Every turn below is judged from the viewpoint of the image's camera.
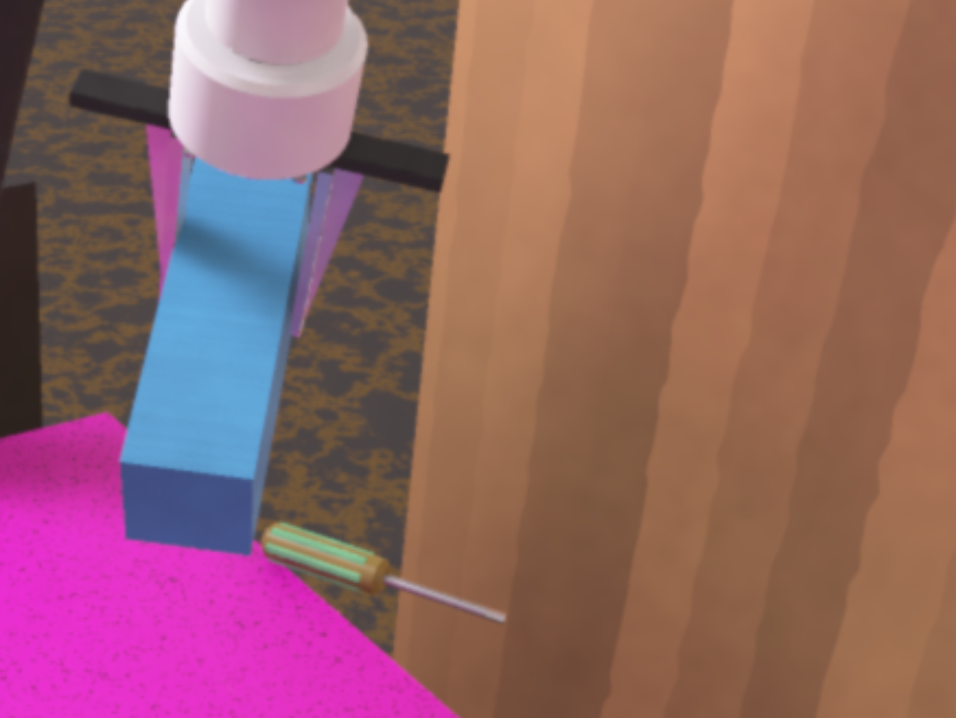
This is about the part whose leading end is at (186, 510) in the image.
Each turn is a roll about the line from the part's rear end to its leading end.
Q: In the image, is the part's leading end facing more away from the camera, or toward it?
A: Toward
